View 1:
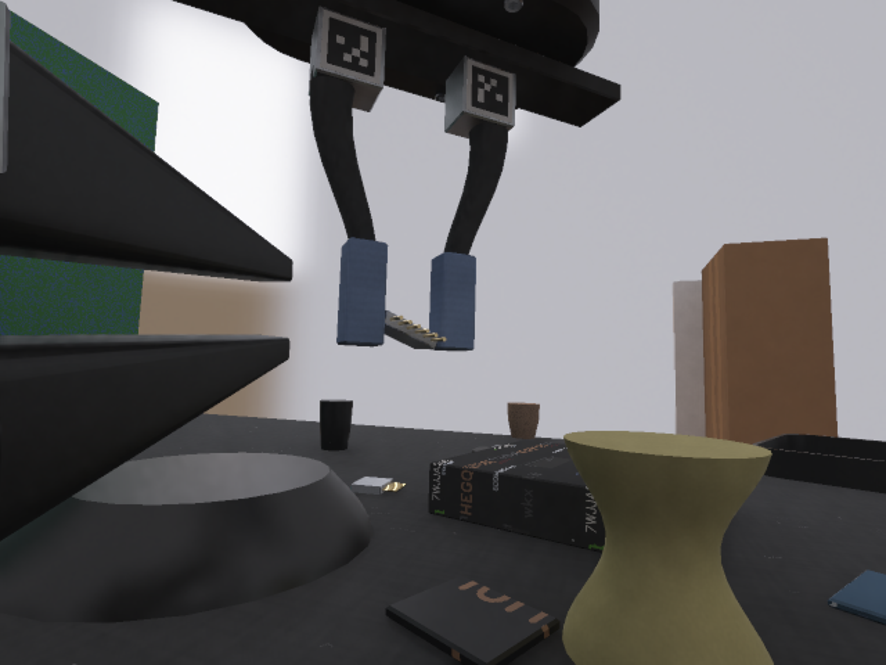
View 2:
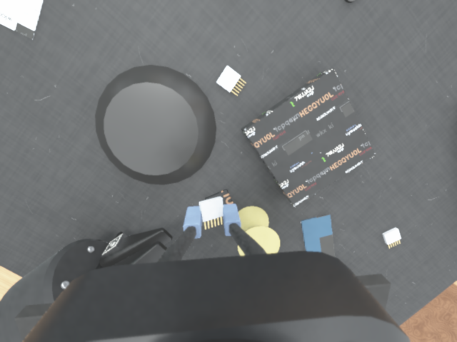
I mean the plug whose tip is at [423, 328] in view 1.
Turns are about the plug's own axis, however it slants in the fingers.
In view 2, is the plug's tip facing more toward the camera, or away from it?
Away
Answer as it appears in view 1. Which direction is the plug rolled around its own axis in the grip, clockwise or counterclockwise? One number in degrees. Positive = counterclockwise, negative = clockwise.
-21
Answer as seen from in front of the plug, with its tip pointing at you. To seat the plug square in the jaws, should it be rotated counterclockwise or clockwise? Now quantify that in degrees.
21° counterclockwise
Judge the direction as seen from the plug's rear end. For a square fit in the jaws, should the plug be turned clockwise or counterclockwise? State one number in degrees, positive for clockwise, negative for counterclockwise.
21
